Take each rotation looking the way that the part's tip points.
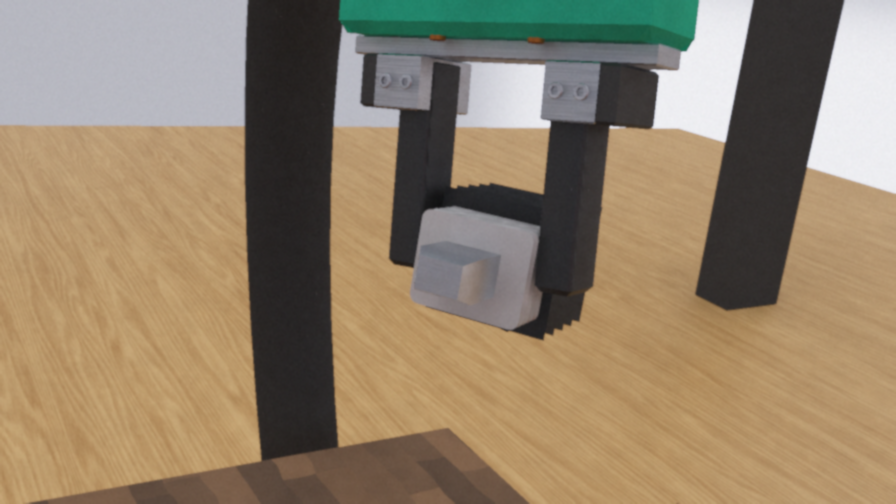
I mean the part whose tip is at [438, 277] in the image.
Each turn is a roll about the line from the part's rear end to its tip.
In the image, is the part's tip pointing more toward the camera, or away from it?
toward
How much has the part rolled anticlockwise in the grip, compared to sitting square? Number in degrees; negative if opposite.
5.8
